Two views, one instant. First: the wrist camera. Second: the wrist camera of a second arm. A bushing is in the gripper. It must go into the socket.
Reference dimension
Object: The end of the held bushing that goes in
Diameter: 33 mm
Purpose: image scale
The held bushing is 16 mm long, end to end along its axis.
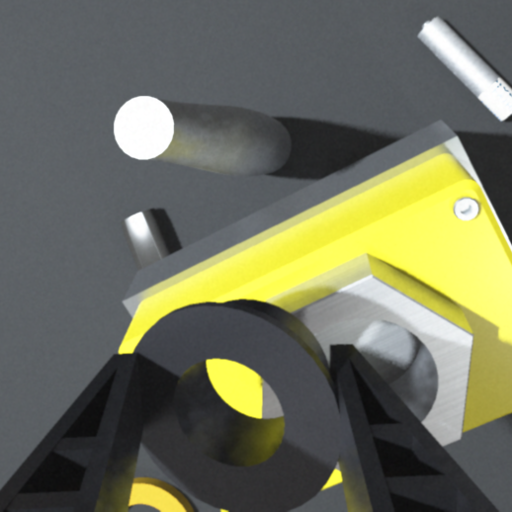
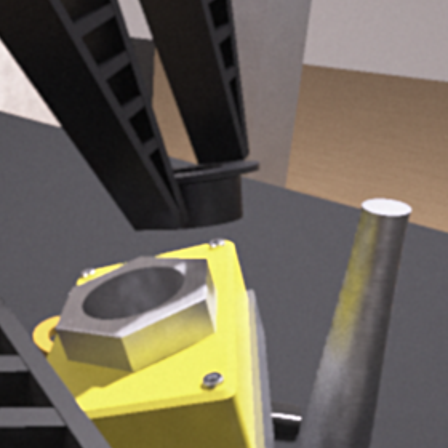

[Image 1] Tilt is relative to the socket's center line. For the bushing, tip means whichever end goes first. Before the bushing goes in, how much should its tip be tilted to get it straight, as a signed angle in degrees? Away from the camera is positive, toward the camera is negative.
-3°
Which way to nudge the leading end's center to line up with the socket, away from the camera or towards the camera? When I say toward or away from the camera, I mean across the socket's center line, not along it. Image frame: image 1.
Away
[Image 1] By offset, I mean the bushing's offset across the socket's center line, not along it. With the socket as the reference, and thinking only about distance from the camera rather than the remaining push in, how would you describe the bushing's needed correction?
Further from the camera
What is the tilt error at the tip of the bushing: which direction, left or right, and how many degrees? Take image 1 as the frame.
Right, 16°
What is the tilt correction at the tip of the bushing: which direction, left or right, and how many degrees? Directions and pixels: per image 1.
Left, 16°
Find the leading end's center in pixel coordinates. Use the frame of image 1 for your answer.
(255, 370)
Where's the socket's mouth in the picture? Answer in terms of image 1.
(364, 383)
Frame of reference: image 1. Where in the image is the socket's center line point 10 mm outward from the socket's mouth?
(369, 410)
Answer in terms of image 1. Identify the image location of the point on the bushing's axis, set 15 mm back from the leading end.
(230, 409)
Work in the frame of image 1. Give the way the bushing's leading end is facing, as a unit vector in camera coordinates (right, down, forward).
[0.33, -0.22, 0.92]
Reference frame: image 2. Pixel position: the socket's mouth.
(132, 291)
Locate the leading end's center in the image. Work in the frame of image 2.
(190, 221)
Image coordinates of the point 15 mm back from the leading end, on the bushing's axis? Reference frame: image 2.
(186, 174)
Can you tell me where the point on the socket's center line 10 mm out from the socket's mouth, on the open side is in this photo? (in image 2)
(123, 264)
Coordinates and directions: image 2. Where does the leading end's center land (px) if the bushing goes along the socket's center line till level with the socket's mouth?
(200, 255)
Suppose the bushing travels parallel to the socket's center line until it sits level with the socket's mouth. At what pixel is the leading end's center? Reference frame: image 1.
(258, 339)
